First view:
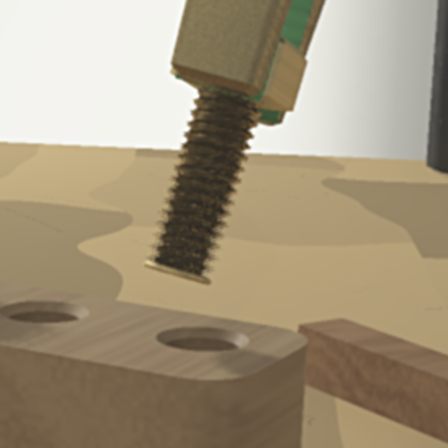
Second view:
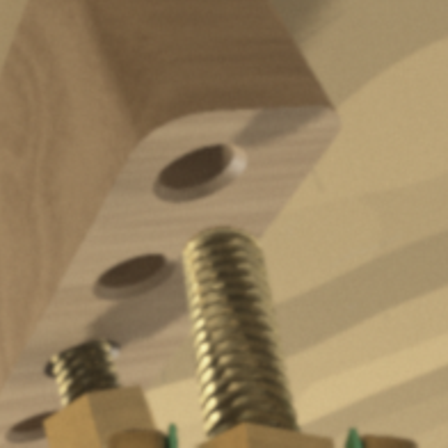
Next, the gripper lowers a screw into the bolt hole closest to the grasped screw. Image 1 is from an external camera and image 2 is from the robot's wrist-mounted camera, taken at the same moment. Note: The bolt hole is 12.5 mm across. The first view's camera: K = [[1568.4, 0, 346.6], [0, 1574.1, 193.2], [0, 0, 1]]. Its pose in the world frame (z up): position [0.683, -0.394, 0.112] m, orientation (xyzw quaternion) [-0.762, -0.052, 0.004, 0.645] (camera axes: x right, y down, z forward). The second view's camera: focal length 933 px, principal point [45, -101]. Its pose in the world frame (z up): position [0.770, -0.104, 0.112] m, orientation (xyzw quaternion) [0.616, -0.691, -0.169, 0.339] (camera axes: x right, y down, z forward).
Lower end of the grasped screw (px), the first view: [176, 276]
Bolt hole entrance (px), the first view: [202, 338]
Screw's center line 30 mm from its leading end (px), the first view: [228, 101]
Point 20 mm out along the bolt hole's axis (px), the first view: [208, 219]
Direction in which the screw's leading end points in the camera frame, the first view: [-0.28, 0.96, -0.10]
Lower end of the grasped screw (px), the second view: [221, 250]
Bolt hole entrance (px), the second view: [200, 174]
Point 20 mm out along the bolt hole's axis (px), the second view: [255, 299]
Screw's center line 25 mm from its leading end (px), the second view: [249, 417]
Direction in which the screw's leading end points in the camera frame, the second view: [0.02, -0.52, 0.85]
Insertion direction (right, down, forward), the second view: [-0.26, -0.65, 0.71]
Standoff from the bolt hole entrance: 10.2 mm
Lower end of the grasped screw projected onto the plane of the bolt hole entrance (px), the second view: [196, 191]
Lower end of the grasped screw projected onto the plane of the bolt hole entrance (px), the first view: [174, 336]

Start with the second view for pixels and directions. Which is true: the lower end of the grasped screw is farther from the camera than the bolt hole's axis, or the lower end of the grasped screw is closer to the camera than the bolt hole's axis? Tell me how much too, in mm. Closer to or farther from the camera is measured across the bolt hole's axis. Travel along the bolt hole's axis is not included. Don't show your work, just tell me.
Farther, 4.5 mm

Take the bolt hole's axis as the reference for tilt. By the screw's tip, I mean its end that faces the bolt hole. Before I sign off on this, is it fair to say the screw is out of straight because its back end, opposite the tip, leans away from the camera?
No

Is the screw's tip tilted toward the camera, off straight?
No.

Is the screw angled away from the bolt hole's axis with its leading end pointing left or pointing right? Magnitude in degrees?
Right, 12 degrees

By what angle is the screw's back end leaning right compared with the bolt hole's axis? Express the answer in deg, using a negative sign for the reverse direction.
-12
